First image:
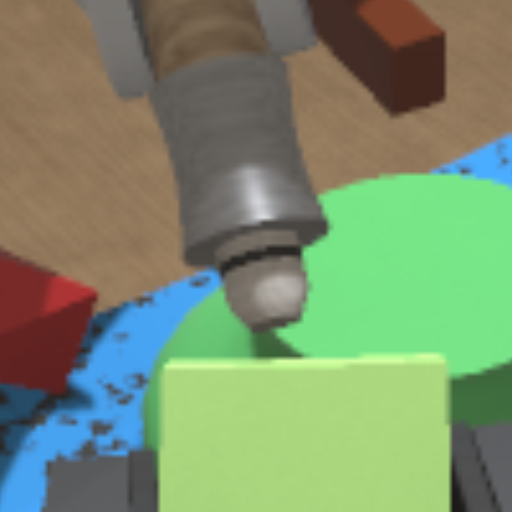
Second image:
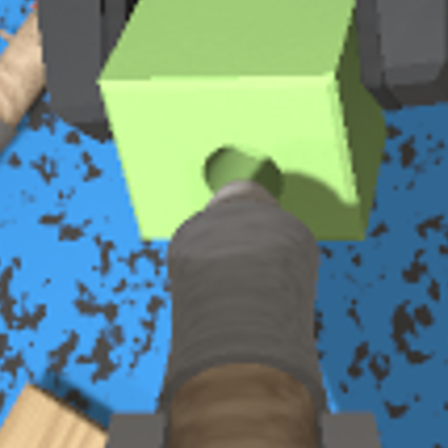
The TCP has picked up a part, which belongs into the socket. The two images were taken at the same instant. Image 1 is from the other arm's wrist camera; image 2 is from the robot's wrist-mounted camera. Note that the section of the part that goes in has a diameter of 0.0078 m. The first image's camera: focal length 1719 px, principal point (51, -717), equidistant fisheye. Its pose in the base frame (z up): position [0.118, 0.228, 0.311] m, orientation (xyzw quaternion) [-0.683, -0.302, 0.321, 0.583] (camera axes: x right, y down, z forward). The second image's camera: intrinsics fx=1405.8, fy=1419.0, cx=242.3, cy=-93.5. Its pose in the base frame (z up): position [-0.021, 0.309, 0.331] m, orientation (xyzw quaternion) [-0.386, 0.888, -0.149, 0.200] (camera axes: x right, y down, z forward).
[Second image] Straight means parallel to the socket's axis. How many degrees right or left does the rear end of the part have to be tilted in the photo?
12° left.
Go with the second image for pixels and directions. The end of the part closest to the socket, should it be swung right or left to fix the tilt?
It should be swung right.
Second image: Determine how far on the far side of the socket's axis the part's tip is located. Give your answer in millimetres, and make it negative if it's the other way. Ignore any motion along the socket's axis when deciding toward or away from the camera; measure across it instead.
-2.2
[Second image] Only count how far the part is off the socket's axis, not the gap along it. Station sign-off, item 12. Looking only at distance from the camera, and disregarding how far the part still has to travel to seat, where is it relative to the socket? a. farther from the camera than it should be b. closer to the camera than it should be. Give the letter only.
b
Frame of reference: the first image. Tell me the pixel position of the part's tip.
(275, 323)
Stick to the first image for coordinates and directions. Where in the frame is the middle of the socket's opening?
(290, 379)
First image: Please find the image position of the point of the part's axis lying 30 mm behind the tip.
(210, 47)
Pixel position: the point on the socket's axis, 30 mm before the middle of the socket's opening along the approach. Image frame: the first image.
(289, 88)
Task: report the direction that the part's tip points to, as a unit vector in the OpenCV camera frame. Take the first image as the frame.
[0.15, 0.63, -0.76]
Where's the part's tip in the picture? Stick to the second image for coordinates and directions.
(242, 198)
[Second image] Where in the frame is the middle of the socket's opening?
(243, 177)
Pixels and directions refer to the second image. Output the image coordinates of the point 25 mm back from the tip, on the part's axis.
(242, 408)
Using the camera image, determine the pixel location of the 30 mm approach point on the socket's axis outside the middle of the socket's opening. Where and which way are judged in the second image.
(165, 412)
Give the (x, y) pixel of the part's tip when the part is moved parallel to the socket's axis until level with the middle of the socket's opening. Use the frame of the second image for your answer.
(254, 163)
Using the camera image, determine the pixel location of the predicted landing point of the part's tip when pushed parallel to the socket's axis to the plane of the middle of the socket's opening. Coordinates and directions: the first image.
(274, 377)
